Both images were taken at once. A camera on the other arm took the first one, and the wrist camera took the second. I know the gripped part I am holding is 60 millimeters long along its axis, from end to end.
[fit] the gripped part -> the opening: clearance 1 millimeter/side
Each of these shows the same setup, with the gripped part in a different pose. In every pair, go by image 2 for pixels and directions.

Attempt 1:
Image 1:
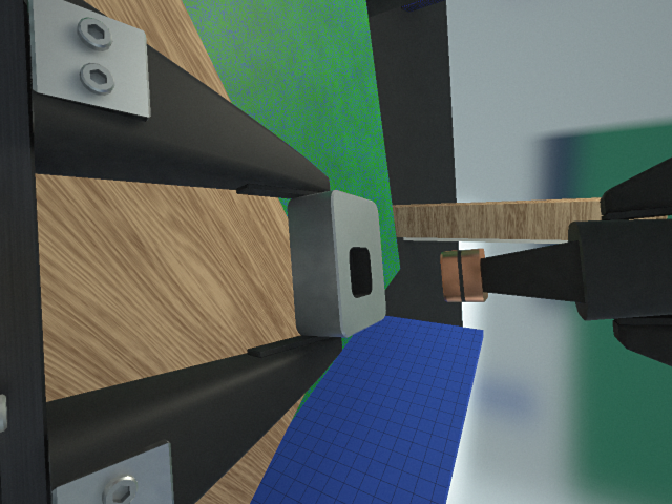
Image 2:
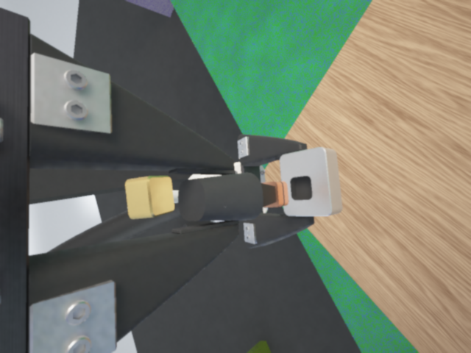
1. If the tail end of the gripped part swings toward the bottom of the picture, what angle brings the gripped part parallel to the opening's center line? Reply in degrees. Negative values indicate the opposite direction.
0.0
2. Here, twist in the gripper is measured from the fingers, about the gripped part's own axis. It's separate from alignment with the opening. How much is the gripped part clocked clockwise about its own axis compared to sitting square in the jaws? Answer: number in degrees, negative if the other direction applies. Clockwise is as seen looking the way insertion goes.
0.0
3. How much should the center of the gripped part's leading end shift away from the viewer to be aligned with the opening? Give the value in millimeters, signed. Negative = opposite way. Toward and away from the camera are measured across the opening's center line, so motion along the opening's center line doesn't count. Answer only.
0.8
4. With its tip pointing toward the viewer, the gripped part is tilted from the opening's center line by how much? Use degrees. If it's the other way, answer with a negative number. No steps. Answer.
0.0
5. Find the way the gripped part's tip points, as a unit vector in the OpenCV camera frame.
[0.72, 0.01, 0.69]

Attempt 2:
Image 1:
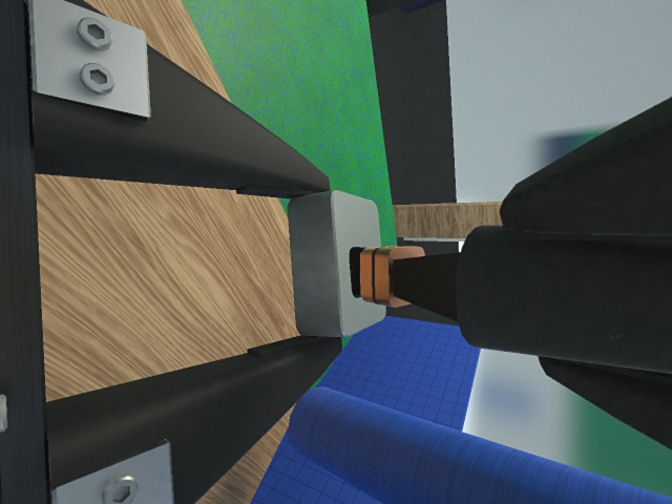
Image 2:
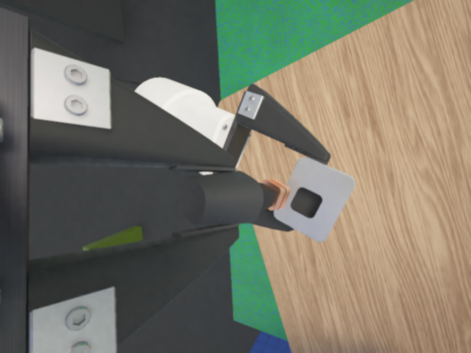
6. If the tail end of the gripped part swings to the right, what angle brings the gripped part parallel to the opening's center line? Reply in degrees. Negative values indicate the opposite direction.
21.2
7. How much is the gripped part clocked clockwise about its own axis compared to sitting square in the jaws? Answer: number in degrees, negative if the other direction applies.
31.1
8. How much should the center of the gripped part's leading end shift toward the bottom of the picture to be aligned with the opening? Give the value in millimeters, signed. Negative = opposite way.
6.1
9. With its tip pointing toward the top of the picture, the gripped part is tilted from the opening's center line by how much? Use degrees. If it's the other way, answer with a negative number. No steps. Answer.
-3.2
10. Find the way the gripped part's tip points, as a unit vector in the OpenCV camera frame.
[0.72, 0.01, 0.69]

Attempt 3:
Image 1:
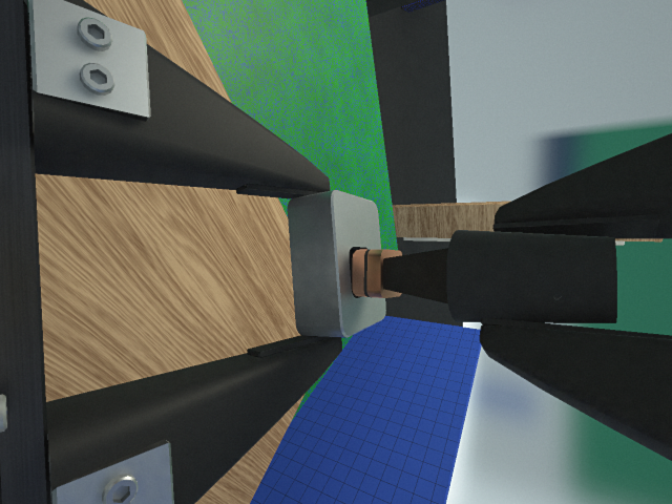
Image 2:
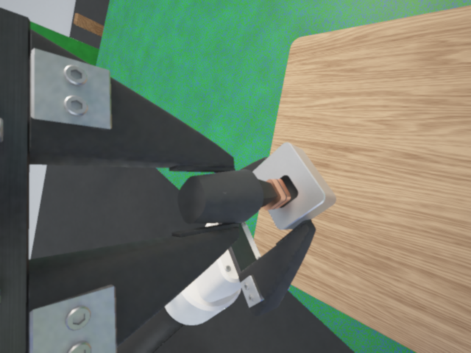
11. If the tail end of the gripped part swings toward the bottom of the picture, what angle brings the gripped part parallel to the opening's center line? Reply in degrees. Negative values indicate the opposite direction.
-8.1
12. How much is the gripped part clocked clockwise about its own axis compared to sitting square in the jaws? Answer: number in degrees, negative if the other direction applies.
-28.6
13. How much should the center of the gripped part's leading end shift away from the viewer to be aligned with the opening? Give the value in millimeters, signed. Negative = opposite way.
-1.6
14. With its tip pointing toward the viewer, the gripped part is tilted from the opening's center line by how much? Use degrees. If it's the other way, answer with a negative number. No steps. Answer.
2.6
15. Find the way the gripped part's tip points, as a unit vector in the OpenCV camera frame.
[0.72, 0.01, 0.69]

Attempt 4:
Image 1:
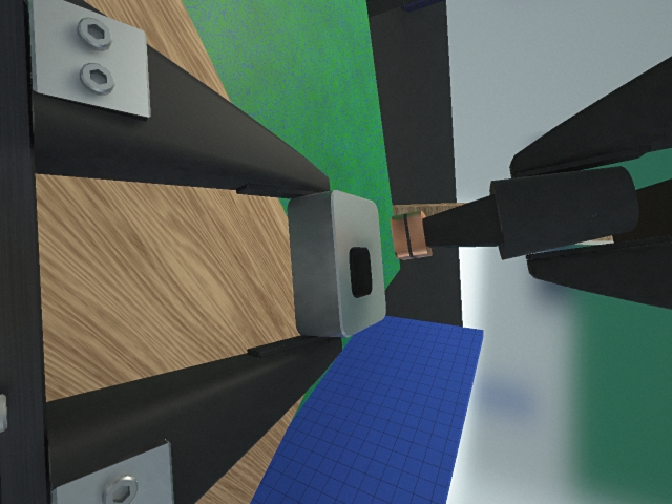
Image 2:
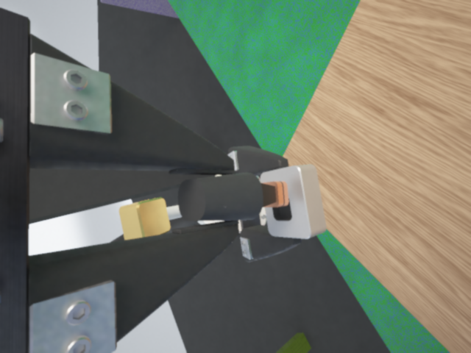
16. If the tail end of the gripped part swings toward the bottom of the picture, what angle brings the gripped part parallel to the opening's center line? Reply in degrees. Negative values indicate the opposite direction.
3.3
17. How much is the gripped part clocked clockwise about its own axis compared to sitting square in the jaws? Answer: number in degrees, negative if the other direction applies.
0.0
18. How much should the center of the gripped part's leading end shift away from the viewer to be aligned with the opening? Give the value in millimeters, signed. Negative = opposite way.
9.8
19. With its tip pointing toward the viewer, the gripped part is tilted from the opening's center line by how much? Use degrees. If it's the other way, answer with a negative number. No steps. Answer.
-7.8
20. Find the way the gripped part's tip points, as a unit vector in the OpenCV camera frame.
[0.72, 0.01, 0.69]

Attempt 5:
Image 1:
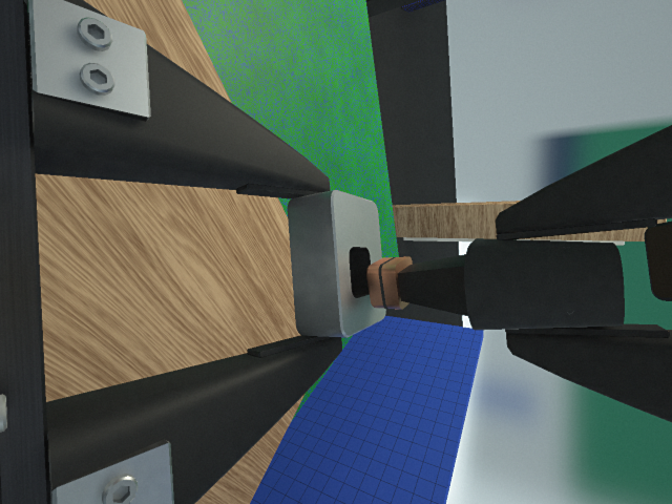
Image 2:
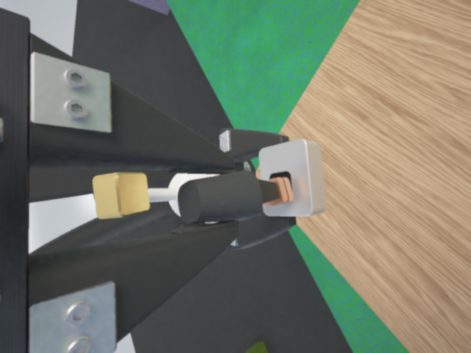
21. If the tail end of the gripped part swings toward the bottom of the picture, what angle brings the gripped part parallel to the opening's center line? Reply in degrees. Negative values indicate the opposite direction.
-2.2
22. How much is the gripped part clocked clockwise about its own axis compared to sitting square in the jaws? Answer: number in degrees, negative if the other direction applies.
-11.4
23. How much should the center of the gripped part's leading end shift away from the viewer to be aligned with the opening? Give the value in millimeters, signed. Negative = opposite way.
3.9
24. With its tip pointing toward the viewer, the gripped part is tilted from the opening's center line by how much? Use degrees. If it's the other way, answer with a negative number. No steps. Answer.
4.7
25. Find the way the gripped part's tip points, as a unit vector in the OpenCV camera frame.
[0.78, -0.03, 0.63]
